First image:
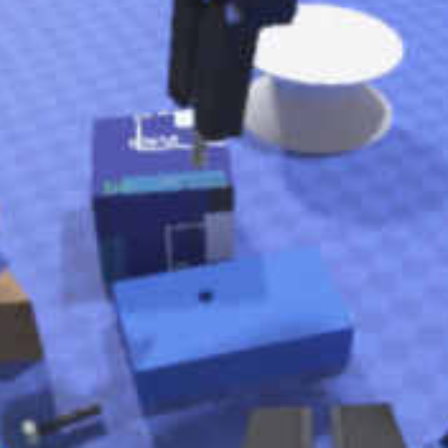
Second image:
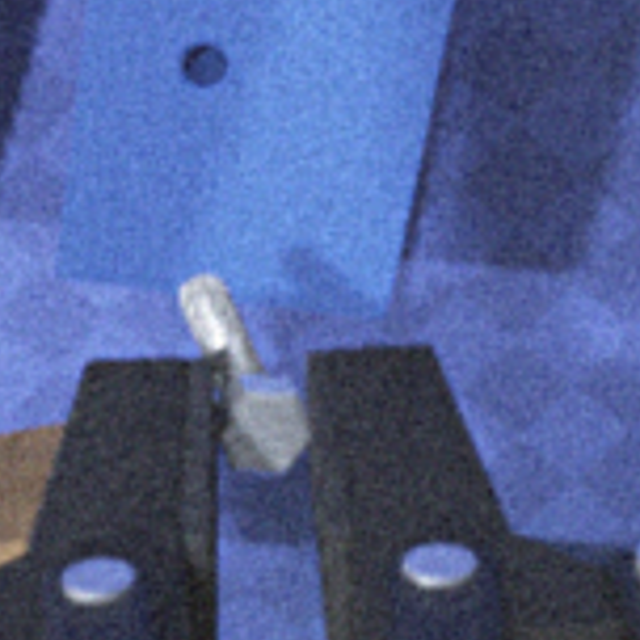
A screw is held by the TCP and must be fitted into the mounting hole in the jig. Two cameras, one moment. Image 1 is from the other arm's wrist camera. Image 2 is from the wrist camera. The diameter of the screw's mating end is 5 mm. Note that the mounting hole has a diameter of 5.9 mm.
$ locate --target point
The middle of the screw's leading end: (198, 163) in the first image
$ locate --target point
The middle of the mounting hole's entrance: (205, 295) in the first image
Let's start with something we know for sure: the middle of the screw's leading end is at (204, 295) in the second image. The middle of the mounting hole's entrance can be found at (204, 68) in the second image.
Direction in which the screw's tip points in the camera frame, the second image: [-0.19, -0.44, 0.88]
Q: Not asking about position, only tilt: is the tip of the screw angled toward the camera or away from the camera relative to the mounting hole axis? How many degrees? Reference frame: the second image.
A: Away, 1.9 deg
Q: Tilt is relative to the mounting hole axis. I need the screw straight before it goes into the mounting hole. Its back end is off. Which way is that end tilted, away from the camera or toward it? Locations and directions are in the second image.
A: Toward the camera.
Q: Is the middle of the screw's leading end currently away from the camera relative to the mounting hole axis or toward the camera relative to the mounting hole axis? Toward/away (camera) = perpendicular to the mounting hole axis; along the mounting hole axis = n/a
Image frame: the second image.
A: Away
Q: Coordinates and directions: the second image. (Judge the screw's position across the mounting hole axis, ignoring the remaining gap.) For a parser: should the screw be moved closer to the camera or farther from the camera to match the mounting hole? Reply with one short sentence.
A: It should be moved closer to the camera.
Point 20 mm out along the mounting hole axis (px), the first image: (204, 255)
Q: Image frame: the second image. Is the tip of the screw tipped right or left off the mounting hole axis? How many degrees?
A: Left, 10.8 deg
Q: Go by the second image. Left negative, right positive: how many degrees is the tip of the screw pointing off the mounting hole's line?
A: -10.8°
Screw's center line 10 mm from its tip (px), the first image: (200, 141)
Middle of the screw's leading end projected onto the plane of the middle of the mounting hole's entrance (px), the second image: (205, 77)
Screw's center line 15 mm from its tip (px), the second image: (234, 364)
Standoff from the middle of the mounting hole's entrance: 60.7 mm
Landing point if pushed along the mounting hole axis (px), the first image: (202, 296)
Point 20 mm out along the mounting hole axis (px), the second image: (204, 128)
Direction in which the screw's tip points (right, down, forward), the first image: [-0.16, 0.48, 0.86]
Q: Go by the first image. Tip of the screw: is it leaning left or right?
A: Left.
